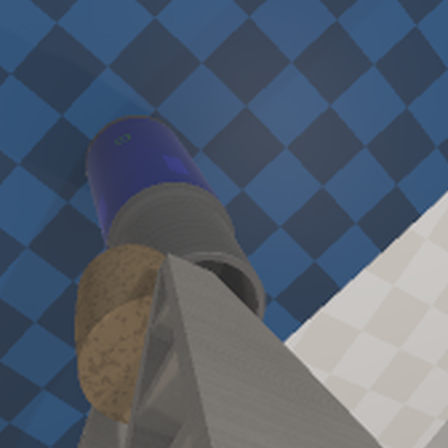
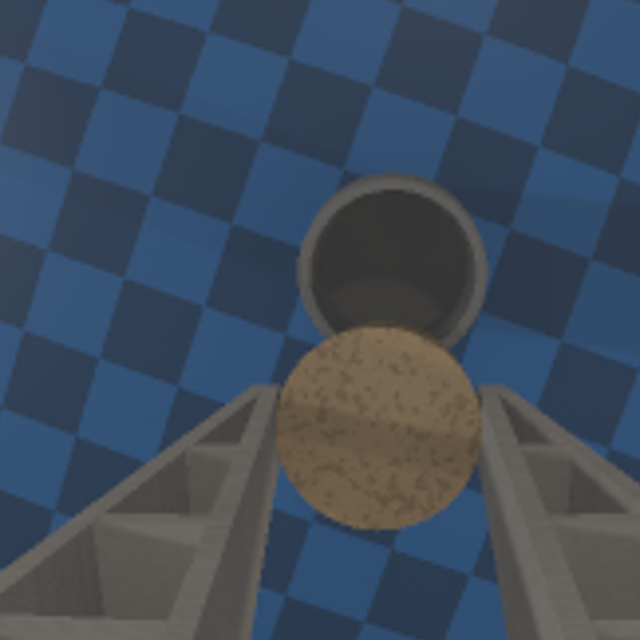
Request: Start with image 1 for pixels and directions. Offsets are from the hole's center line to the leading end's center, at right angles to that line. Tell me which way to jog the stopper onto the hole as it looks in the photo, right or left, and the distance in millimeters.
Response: Right, 14 millimeters
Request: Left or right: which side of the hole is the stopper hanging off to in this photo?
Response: left
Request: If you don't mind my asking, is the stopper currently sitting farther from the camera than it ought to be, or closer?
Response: closer
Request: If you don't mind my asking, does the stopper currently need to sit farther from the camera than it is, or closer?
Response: farther
